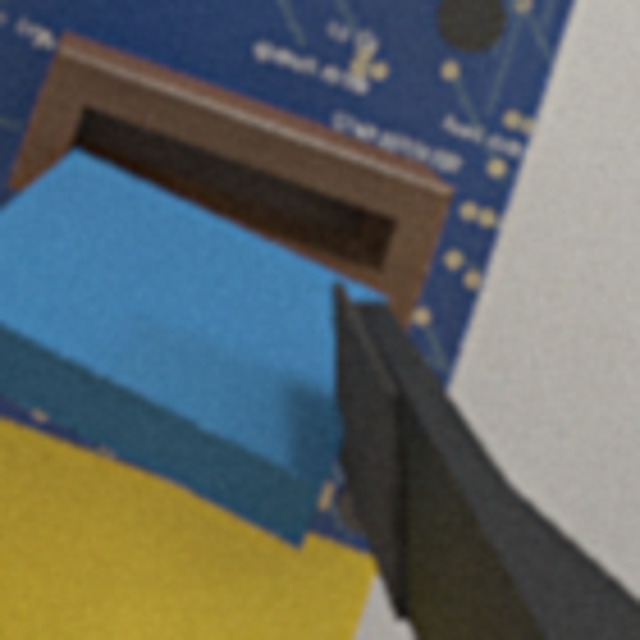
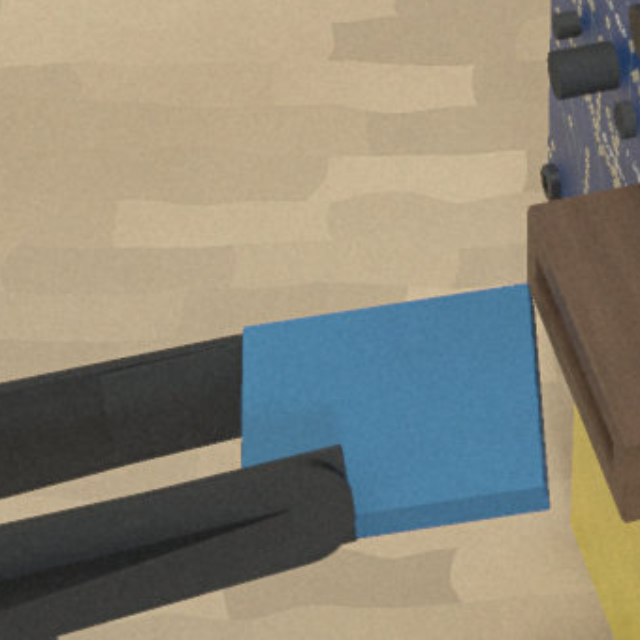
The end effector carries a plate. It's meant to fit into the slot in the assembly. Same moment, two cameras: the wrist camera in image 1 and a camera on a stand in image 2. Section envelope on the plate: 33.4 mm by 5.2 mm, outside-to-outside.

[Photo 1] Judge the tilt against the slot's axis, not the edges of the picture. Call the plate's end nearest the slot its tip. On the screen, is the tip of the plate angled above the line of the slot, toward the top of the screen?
Yes
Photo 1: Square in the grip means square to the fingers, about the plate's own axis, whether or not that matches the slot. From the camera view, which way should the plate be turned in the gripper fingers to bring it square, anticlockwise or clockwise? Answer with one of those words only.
anticlockwise
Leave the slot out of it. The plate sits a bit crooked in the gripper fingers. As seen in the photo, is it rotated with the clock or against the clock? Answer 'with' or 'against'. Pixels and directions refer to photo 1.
with
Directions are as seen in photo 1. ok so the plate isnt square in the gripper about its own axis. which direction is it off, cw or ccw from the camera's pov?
cw
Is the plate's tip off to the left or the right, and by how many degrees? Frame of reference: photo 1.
The right, 16°
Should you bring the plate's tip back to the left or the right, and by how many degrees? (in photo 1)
The left, 16°
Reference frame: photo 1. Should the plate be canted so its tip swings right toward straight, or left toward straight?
Left
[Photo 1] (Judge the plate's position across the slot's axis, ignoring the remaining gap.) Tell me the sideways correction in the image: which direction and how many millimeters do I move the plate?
Right, 1.7 mm
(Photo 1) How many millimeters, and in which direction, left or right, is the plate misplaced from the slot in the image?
1.7 mm, left
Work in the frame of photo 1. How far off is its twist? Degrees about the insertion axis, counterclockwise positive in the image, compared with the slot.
-2
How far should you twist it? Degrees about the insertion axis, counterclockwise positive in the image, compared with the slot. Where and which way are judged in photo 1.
+2
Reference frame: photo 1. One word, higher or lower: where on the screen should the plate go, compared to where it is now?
higher
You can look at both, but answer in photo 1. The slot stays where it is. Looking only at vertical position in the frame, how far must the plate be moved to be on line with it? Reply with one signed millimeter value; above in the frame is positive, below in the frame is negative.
+4.6 mm
